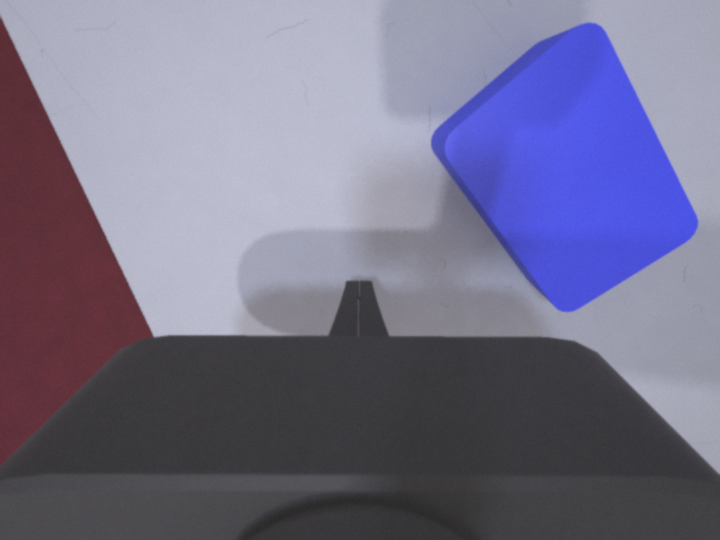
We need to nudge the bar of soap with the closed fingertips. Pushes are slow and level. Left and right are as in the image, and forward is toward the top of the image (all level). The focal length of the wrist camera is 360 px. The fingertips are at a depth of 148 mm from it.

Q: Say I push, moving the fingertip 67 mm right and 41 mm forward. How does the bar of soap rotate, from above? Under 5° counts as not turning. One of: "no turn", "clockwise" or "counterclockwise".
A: no turn
